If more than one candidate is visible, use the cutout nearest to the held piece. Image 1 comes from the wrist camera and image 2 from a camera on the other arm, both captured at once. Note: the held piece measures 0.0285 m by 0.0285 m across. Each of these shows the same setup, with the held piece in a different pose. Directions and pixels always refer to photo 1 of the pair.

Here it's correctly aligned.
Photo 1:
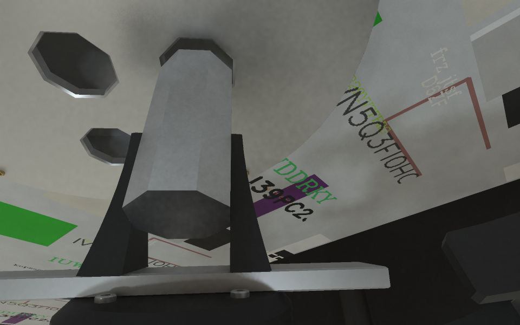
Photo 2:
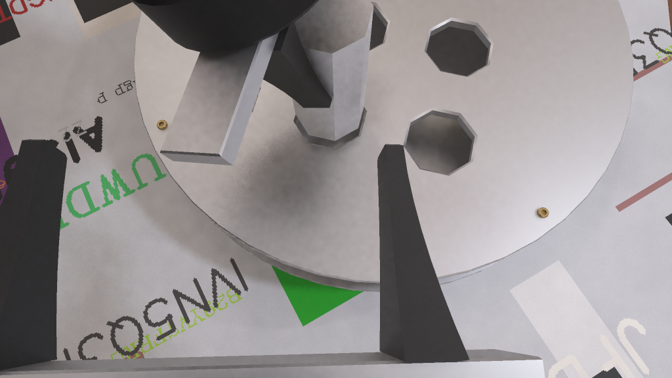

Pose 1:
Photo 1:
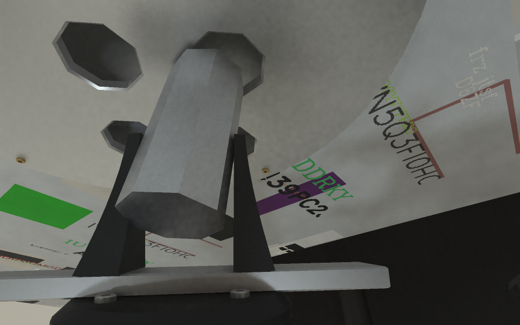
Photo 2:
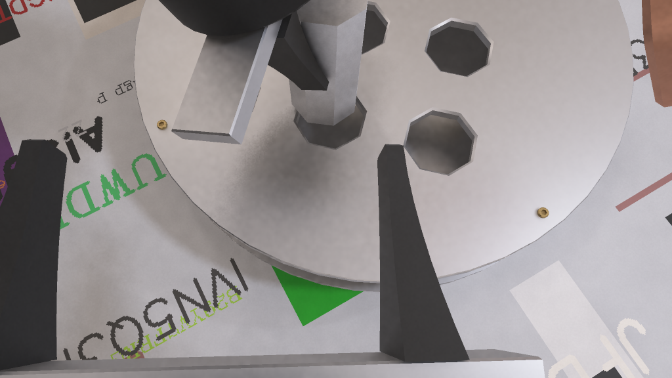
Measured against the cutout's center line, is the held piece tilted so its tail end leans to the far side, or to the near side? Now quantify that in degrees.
near side, 1°
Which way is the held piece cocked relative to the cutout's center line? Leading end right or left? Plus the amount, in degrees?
right, 4°
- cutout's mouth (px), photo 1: [226, 67]
